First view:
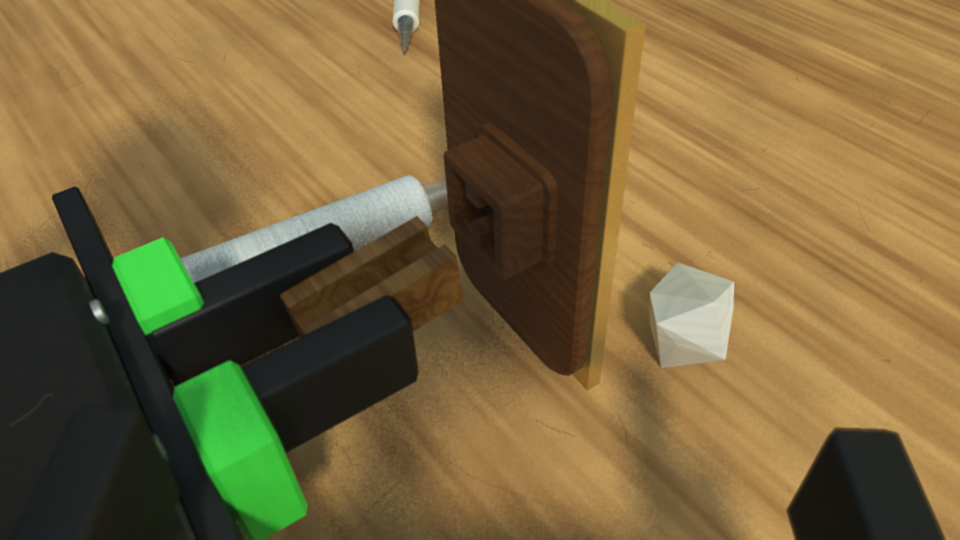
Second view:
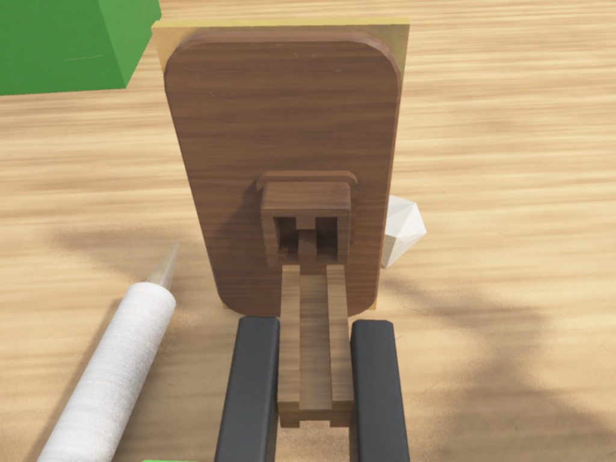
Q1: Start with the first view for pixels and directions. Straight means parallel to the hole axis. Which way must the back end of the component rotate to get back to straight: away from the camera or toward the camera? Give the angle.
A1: Toward the camera, 2°
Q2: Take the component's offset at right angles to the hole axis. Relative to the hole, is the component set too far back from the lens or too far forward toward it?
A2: Too far back from the lens, 2.6 mm.
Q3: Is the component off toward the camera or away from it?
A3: away
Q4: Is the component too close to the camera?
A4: No.
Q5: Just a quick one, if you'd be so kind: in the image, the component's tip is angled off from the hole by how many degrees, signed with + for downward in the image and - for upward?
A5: -5°
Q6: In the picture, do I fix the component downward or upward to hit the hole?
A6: Fix it upward in the picture.
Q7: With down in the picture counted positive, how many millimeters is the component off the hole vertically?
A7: 4.8 mm
